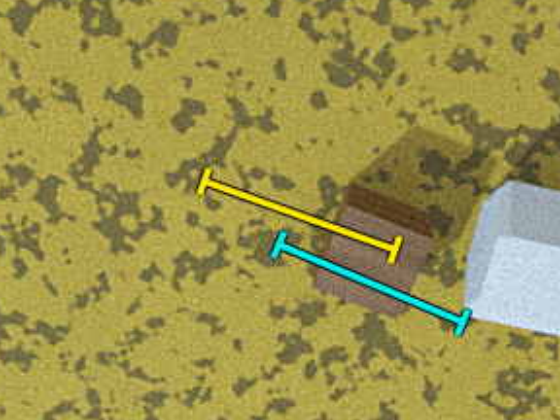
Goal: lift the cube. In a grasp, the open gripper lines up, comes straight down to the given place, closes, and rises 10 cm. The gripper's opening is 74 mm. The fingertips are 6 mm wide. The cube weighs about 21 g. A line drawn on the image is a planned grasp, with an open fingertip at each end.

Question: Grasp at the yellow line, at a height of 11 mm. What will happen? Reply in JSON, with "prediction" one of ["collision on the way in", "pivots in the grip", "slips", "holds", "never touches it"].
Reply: {"prediction": "collision on the way in"}
